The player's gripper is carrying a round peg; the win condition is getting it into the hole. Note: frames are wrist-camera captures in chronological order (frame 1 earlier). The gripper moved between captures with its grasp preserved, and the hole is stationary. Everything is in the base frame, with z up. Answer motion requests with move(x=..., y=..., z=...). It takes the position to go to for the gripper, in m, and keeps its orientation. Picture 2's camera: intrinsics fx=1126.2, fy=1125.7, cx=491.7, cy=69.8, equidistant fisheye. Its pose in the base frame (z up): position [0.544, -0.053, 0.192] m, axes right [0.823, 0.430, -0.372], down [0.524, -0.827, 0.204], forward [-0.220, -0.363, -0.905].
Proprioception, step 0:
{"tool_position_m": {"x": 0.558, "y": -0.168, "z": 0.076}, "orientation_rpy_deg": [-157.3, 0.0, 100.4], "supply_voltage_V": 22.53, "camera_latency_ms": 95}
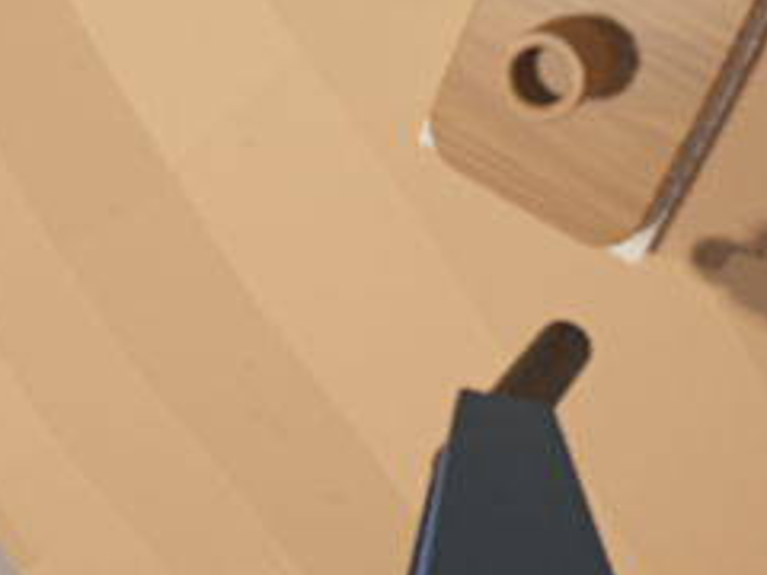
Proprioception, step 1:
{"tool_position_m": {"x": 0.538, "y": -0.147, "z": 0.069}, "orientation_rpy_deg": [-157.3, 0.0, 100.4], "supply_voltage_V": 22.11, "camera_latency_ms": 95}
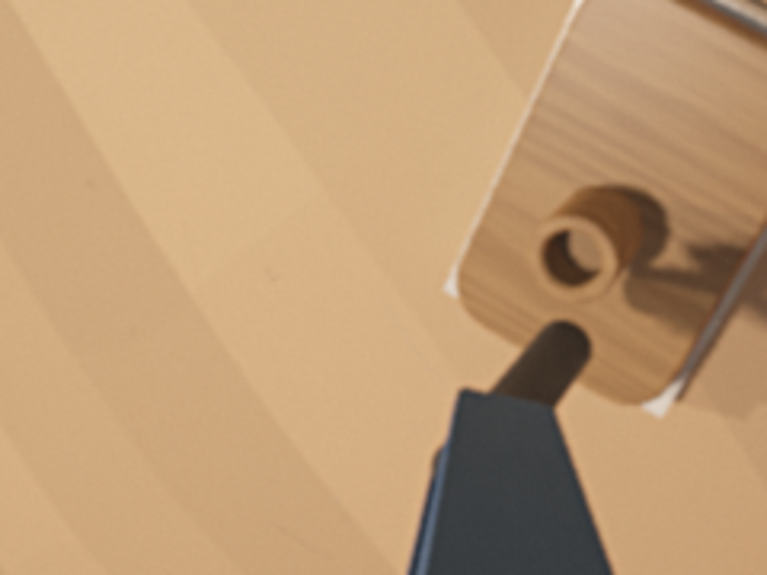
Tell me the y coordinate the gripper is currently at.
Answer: -0.147 m

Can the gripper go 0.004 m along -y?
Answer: move(x=0.538, y=-0.151, z=0.069)
